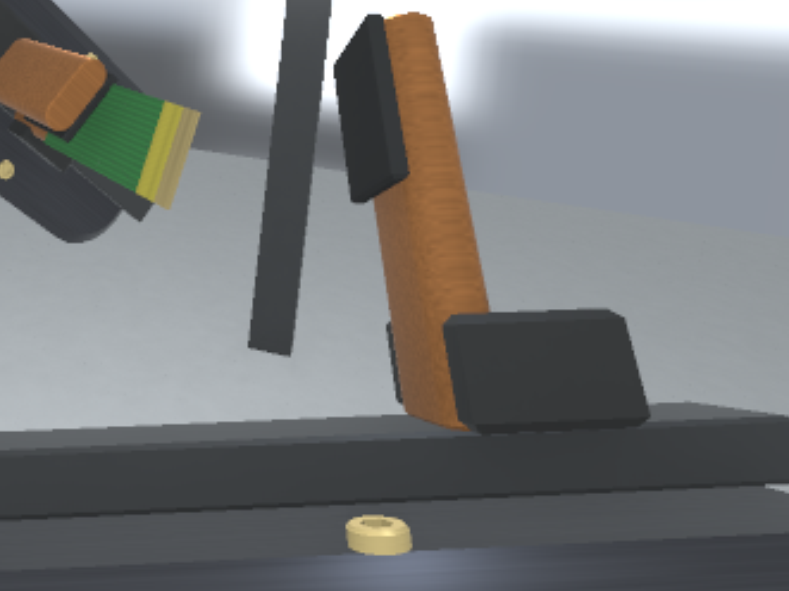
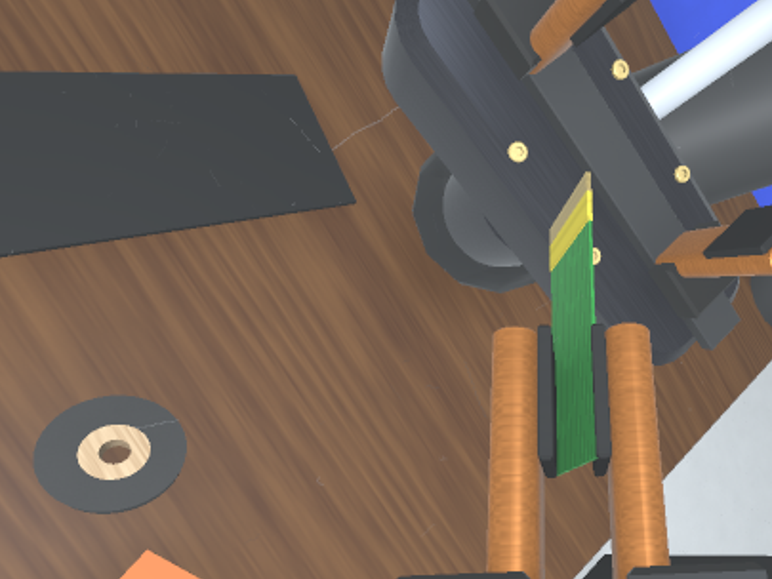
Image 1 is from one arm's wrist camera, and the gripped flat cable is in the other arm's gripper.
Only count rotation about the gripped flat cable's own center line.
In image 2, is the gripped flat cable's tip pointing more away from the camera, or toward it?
away
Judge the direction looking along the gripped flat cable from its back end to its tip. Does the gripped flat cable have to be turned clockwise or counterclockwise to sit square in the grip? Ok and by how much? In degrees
counterclockwise, 22.8°
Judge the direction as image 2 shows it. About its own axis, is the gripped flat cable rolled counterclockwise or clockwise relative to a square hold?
clockwise
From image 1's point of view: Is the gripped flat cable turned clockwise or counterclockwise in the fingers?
counterclockwise
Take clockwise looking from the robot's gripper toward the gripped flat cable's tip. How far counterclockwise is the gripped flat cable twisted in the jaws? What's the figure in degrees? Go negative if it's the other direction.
-22.8
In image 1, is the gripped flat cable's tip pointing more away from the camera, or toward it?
toward
